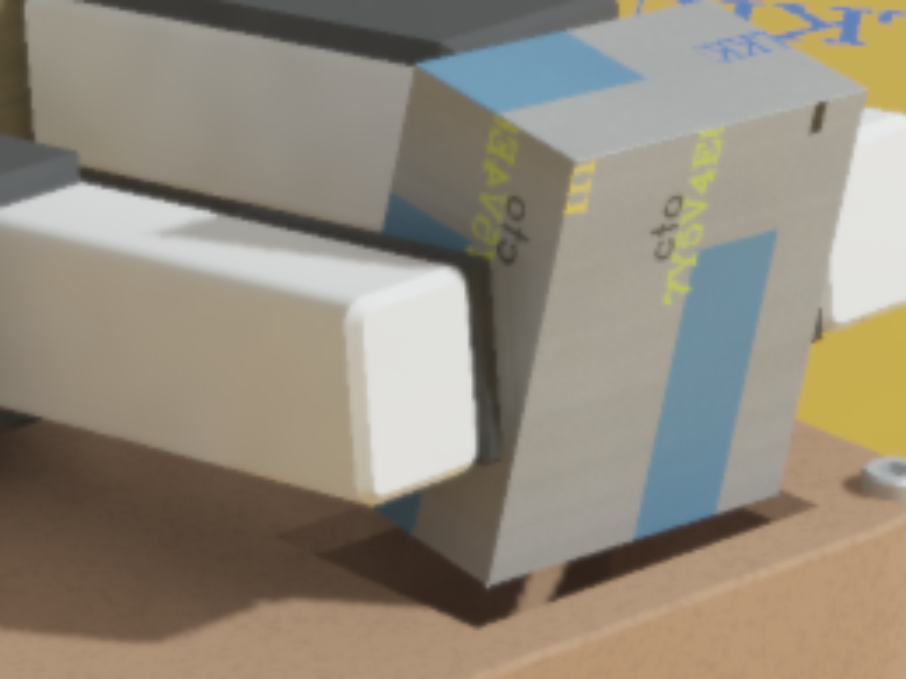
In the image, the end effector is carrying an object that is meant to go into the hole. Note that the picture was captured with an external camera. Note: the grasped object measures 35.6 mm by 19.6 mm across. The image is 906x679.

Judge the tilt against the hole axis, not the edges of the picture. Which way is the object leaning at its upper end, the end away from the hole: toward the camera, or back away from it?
Toward the camera
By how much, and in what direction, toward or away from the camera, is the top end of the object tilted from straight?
5° toward the camera
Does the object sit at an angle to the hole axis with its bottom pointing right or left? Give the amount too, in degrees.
8° left
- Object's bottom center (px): [558, 488]
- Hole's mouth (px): [549, 520]
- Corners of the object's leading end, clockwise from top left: [332, 481], [624, 397], [777, 494], [487, 586]
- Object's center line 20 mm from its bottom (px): [601, 282]
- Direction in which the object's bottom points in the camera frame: [-0.21, 0.93, 0.30]
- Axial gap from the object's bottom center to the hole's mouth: 3.4 mm
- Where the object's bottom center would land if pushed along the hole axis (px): [556, 525]
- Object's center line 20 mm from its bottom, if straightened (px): [568, 270]
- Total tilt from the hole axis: 10°
